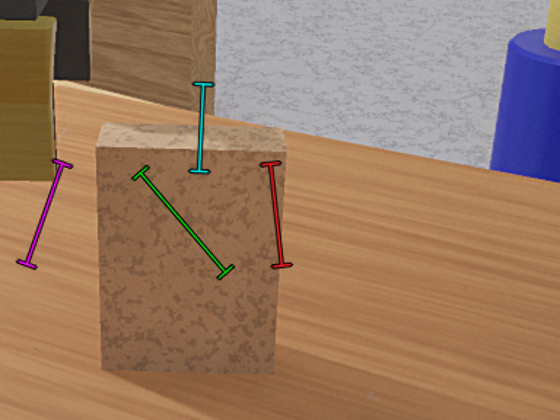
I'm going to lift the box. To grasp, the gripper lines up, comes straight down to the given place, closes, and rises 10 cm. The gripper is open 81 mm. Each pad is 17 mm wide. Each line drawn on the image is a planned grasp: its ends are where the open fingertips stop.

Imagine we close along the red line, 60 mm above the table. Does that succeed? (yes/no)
yes
